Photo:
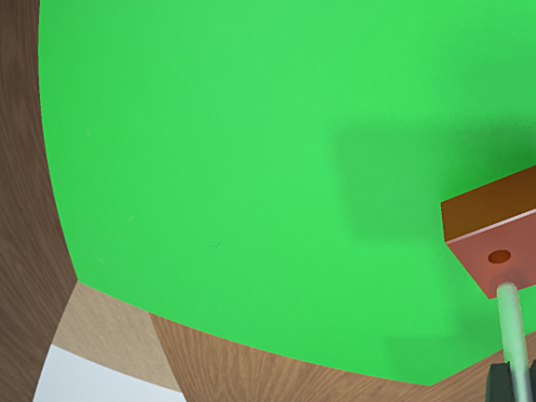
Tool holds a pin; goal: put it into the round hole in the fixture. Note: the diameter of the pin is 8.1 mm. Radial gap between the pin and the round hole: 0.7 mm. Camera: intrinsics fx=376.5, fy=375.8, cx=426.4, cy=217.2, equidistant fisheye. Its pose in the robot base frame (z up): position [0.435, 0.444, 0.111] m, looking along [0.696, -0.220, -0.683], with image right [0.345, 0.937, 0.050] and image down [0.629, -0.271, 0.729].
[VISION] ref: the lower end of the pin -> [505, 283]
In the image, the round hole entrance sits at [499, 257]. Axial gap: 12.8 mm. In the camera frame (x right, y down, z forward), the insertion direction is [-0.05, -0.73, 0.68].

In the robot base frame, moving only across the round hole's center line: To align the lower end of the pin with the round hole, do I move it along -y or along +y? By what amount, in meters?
0.000 m
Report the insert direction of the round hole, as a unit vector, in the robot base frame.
[0.00, 0.00, -1.00]
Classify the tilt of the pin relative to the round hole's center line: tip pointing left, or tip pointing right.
Right
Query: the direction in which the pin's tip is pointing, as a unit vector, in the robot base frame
[0.02, 0.05, -1.00]
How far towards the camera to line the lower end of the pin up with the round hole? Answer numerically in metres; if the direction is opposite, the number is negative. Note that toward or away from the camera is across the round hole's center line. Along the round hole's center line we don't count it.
0.000
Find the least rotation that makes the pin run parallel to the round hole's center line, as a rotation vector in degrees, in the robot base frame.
[-3, 1, 0]
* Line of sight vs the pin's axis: 58°
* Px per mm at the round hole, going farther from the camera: 1.4
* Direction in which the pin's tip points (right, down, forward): [0.00, -0.73, 0.68]
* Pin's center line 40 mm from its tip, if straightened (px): [524, 382]
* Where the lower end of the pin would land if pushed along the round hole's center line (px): [500, 256]
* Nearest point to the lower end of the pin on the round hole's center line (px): [505, 283]
